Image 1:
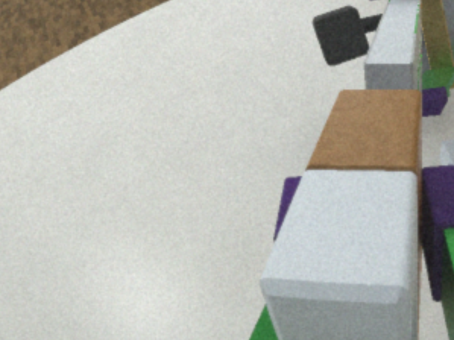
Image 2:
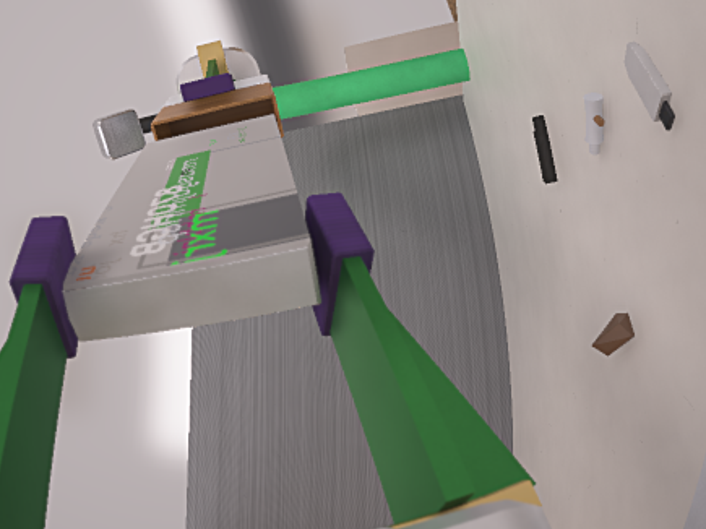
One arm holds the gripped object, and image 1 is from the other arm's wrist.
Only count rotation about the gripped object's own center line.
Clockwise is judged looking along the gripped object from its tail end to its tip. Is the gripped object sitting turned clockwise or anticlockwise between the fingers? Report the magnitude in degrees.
Anticlockwise, 11°

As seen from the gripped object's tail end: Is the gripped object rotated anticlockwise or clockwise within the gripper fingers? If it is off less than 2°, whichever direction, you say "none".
Anticlockwise

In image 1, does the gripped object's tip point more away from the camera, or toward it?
Toward

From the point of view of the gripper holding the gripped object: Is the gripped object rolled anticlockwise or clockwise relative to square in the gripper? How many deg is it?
Anticlockwise, 11°
